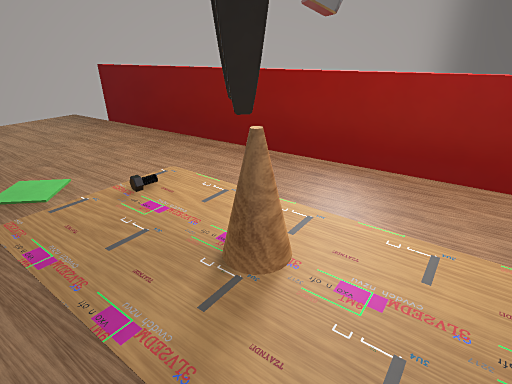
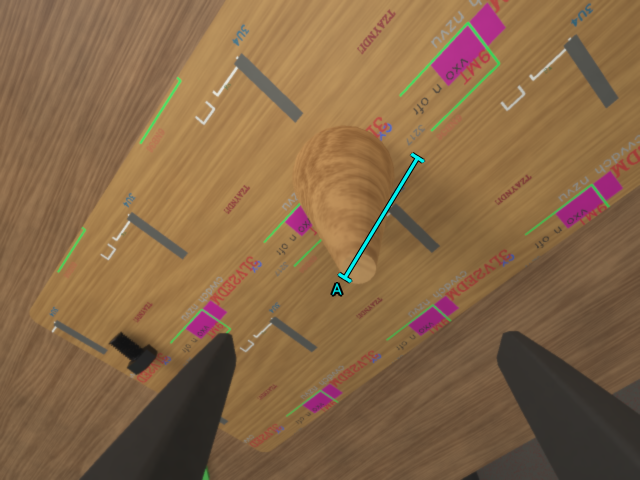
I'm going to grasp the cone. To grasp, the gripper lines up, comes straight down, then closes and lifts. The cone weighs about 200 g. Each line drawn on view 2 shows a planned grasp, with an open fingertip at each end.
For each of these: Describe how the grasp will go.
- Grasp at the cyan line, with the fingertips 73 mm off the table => It slips out as the fingers close.
